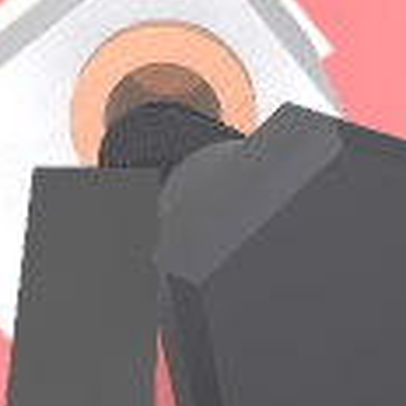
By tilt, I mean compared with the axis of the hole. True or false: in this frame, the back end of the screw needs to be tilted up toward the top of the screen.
False
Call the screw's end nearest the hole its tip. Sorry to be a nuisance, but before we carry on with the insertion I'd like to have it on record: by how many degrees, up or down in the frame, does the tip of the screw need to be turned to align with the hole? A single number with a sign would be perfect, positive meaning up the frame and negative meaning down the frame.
+8°
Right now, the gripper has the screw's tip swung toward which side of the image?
Left
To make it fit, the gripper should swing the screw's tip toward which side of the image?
Right
